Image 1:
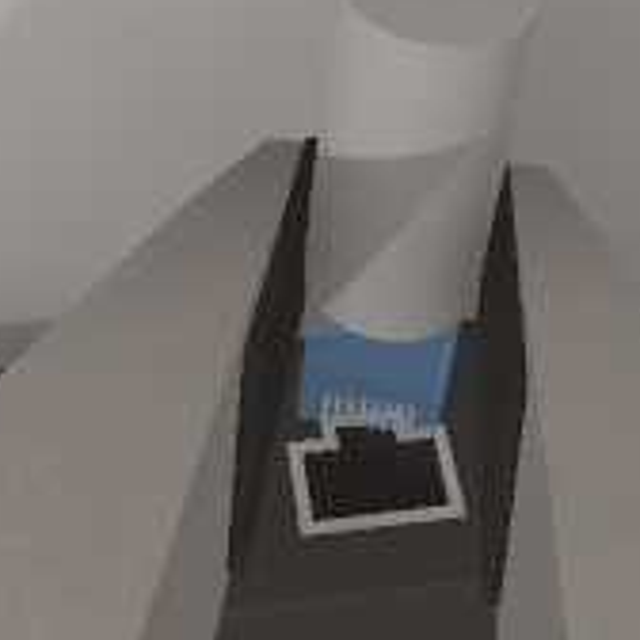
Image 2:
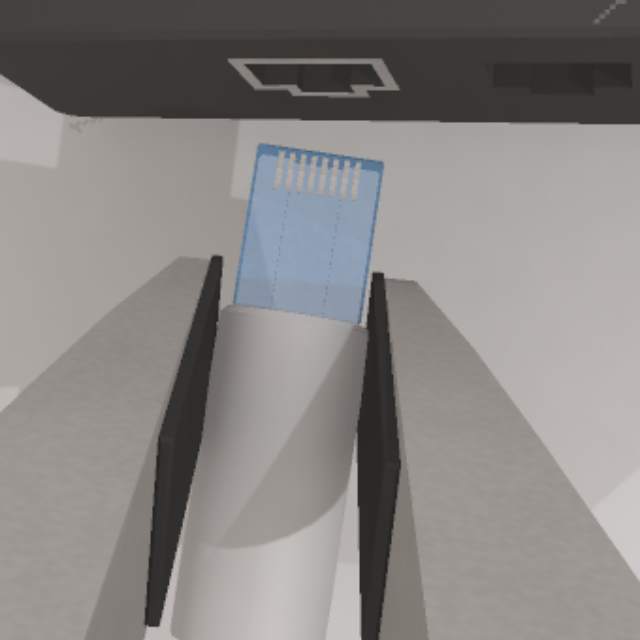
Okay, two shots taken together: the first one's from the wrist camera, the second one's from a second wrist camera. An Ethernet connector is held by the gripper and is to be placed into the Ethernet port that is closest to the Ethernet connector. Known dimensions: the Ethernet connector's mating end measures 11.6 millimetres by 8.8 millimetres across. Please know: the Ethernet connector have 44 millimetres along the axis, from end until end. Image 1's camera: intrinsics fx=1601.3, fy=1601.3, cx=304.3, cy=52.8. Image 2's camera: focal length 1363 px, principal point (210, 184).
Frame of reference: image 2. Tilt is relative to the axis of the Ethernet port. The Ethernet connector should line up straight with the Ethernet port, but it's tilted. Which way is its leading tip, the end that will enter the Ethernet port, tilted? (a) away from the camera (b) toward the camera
b
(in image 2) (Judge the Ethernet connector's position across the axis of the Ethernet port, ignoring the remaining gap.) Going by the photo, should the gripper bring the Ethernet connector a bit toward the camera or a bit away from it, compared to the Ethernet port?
A bit toward the camera, 3.4 mm.
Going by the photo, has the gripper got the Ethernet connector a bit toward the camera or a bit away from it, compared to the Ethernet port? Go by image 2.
A bit away from the camera, 3.4 mm.
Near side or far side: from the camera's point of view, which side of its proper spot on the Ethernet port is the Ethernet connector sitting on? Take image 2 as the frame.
Far side
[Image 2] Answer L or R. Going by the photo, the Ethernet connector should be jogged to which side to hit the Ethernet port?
L
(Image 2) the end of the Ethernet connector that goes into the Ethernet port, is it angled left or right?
right
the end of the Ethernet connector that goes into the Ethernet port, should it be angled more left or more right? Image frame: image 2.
left
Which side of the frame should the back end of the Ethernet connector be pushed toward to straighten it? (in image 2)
Right
